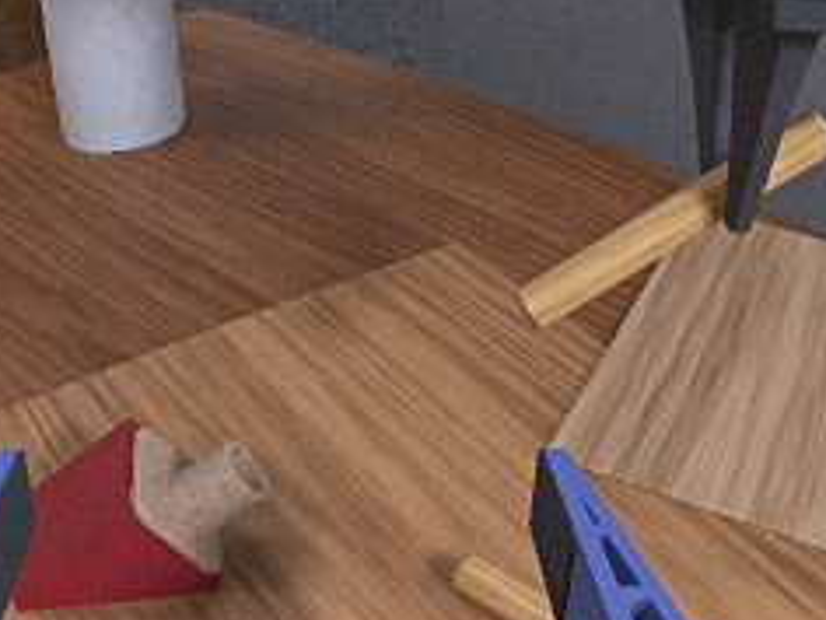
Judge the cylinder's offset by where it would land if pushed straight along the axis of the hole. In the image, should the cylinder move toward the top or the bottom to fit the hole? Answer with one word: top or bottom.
top
